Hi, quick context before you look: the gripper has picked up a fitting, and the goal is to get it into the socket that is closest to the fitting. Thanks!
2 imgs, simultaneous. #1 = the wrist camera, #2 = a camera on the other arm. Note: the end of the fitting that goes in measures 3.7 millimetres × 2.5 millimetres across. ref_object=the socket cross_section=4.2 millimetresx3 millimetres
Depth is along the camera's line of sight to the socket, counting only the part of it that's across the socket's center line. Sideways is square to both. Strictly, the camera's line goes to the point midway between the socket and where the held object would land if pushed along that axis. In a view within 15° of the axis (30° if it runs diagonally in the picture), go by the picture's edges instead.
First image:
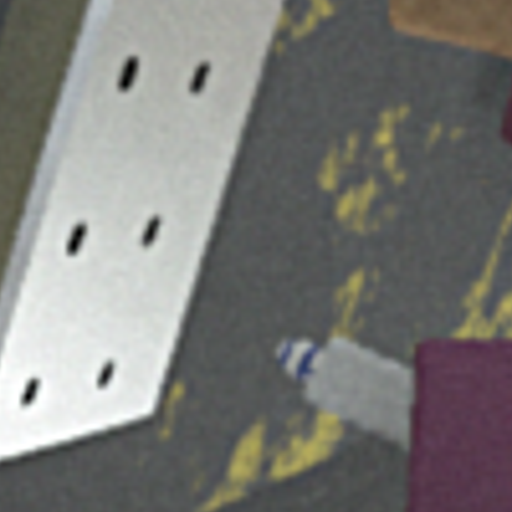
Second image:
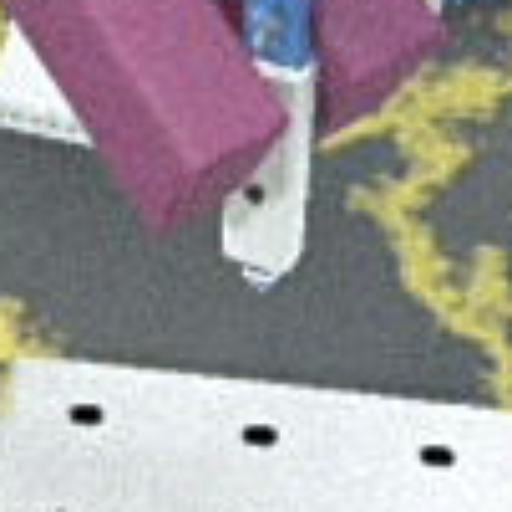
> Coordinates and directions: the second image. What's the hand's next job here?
Tilt the fitting's back end 2 deg to the near side, pivoting on its tip. Roll it 18 deg counterclockwise, as seen from its back end. Move the fitting 1.0 mm right. Then push it straight in.

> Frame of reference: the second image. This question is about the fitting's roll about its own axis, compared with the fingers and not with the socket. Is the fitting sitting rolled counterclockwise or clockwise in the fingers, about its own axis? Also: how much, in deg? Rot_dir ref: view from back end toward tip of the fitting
Unclear from this view: somewhere between 8 deg clockwise and 35 deg counterclockwise. I'd look again from closer, or from another side.
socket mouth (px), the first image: [76, 239]
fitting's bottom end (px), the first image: [282, 350]
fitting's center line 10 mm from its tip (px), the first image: [372, 392]
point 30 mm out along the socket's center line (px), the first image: [325, 361]
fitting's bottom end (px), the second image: [259, 283]
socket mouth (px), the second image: [259, 435]
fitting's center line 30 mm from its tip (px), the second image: [274, 38]
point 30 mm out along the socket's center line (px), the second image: [272, 249]
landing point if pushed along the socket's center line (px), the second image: [250, 436]
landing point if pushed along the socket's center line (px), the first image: [76, 246]
